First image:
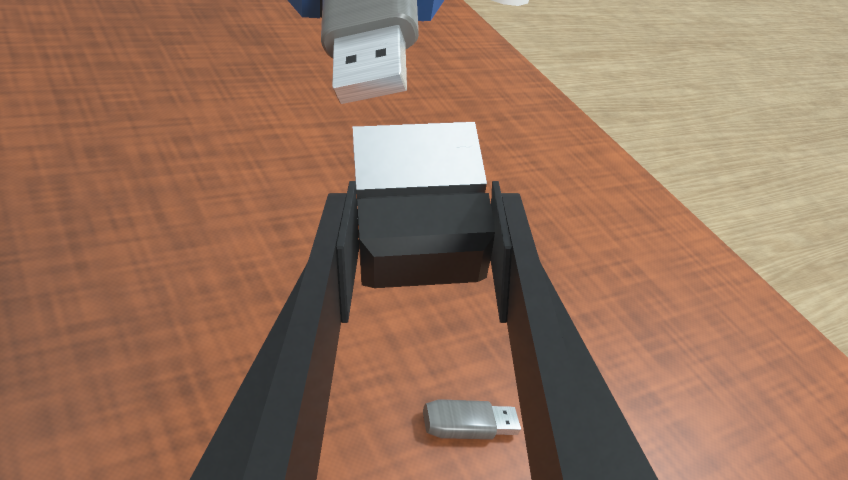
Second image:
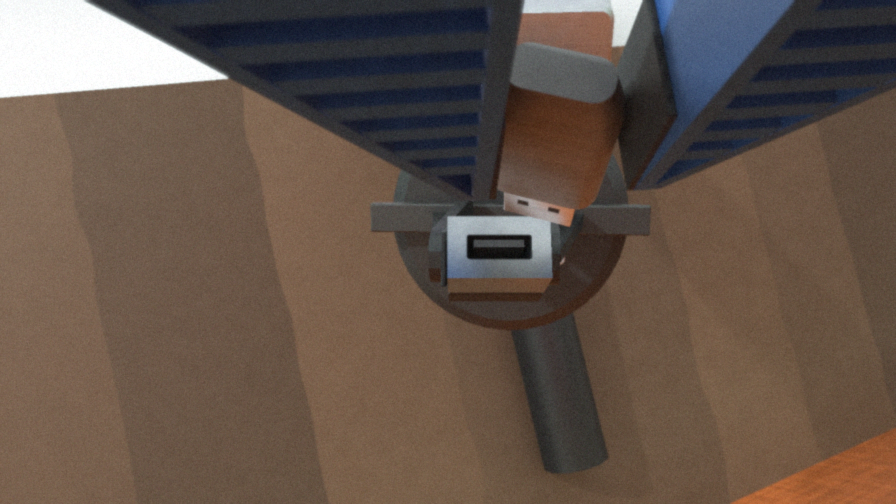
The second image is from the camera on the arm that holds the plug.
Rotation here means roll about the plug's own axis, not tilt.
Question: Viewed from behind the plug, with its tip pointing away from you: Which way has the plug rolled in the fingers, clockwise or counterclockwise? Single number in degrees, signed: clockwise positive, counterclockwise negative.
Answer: +21

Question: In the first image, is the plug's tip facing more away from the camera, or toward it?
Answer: Toward

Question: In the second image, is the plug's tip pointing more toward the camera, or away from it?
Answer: Away

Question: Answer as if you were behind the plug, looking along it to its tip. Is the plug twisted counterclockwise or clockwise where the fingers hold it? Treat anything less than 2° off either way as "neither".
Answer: Clockwise

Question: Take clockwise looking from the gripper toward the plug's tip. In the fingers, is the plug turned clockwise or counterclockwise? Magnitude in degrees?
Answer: 21° clockwise
